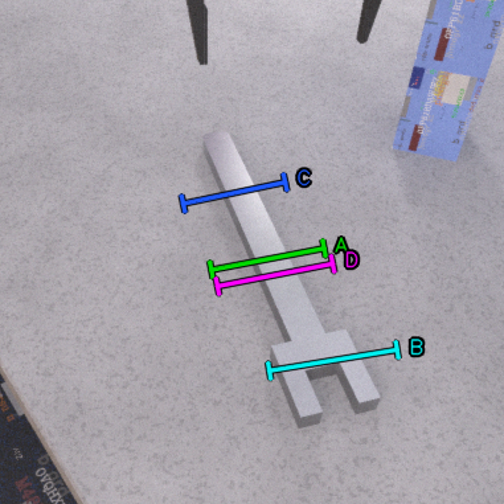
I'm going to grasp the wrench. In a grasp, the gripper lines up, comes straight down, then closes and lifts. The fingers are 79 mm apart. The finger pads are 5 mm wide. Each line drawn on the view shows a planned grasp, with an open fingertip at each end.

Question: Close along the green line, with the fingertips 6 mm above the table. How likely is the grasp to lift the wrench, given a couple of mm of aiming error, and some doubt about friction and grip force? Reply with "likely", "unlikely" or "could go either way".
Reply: likely
